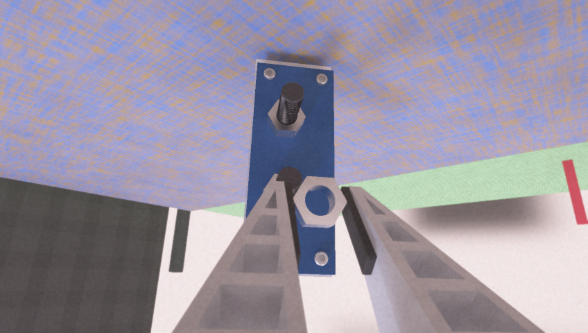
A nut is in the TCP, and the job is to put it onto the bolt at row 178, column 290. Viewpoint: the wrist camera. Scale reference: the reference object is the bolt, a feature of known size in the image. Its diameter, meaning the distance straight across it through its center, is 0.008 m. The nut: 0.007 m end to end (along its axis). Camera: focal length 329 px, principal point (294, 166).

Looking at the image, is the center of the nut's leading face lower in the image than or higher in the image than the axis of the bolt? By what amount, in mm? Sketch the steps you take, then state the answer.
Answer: Leading end at (315, 204), bolt at (290, 178)
Gap along the axis ≈ 5.9 mm
Pushed straight on, it lands at (311, 208)
Its miss has a component of 29.3 px down in the image
Scale that way ≈ 3.21 px/mm
Offset = 29.3 / 3.21 = 9.1 mm
Final answer: lower, 9.1 mm

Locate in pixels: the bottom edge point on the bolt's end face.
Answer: (290, 190)

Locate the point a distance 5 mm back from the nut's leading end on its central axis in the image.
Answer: (318, 201)

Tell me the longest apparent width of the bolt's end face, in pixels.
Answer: 25 px

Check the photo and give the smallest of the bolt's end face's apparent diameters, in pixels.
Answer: 24 px

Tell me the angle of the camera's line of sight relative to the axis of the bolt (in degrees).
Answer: 17 degrees

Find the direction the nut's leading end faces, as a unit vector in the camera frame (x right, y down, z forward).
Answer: [-0.13, 0.28, 0.95]
